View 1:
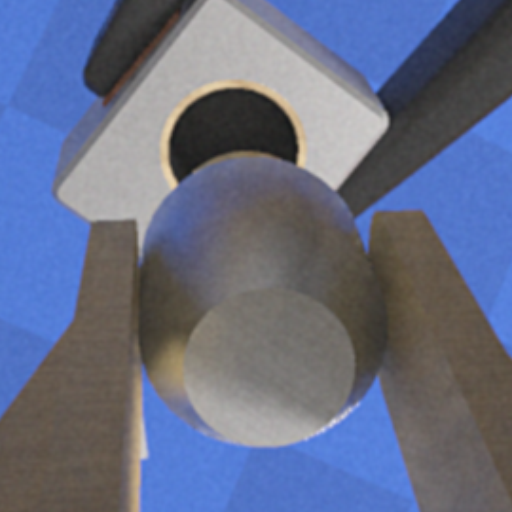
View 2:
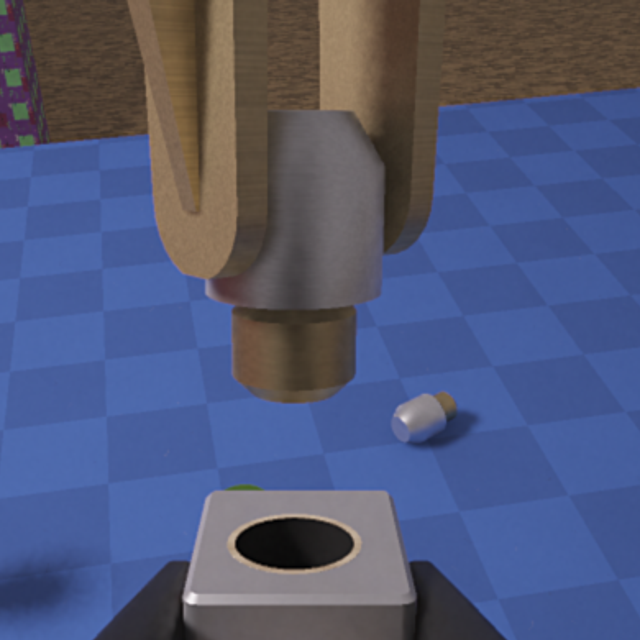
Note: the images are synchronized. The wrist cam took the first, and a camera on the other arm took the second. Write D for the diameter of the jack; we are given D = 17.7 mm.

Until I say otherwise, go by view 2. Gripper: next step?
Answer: It's lined up and straight, so push it straight in.
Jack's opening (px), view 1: (233, 150)
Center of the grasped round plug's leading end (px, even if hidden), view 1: (243, 214)
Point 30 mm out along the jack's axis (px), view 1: (247, 236)
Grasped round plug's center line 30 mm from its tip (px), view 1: (263, 331)
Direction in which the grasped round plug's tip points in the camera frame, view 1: [-0.02, -0.20, 0.98]
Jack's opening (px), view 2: (294, 542)
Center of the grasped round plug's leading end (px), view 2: (294, 390)
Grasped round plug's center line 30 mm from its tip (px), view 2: (293, 169)
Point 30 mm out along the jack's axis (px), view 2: (294, 343)
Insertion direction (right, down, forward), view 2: [0.00, 0.95, 0.31]
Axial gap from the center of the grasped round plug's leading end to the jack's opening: 23.2 mm
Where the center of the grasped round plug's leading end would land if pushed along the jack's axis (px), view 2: (294, 542)
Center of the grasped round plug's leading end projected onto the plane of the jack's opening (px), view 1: (233, 150)

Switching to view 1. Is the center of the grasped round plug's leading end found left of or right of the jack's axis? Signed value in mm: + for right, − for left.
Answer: 0.0

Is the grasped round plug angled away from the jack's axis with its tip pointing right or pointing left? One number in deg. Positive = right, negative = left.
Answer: 0
